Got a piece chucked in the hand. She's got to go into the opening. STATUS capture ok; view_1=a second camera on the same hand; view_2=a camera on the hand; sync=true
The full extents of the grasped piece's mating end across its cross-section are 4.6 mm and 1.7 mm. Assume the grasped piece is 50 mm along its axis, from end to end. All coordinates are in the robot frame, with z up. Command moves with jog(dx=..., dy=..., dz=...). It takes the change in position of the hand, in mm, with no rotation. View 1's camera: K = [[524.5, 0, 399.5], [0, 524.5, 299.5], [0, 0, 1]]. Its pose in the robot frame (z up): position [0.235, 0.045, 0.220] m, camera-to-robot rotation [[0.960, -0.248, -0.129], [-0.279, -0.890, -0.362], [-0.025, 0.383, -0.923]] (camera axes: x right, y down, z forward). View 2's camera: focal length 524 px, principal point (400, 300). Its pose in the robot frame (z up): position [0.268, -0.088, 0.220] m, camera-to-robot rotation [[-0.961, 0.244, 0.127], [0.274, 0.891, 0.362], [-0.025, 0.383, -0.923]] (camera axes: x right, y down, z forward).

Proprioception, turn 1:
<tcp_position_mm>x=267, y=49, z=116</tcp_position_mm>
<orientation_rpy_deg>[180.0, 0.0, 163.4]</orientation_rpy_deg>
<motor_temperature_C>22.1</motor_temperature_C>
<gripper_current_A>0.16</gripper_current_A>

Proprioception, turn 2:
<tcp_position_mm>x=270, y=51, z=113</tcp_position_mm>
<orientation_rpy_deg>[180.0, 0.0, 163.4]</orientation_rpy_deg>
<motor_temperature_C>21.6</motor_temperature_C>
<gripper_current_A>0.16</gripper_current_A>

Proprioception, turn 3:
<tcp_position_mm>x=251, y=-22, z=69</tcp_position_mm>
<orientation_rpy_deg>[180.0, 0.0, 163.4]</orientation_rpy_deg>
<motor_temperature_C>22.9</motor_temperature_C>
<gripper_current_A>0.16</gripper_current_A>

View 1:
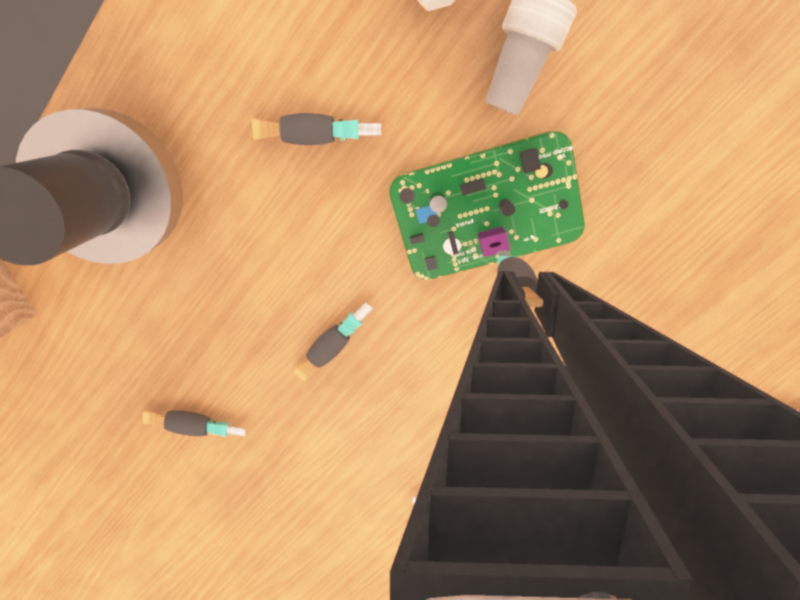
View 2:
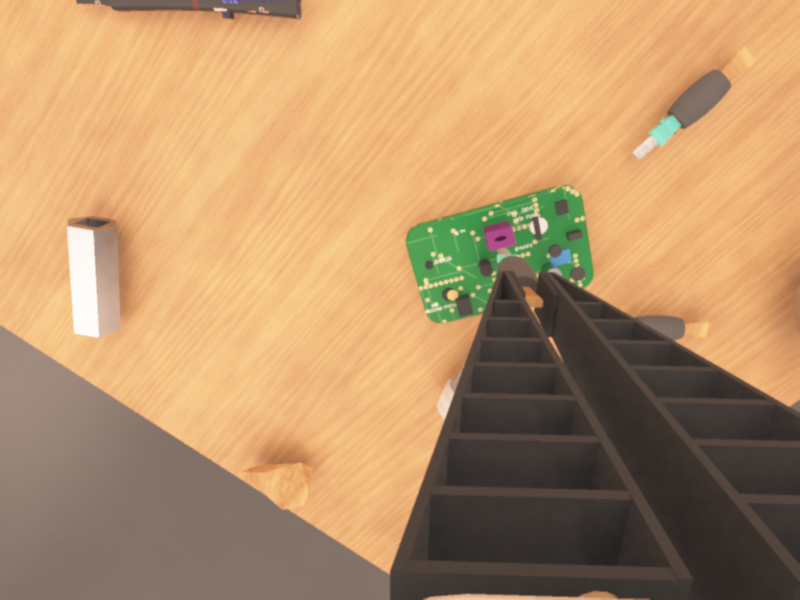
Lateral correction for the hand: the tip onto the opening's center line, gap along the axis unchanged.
jog(dx=-1, dy=0, dz=0)
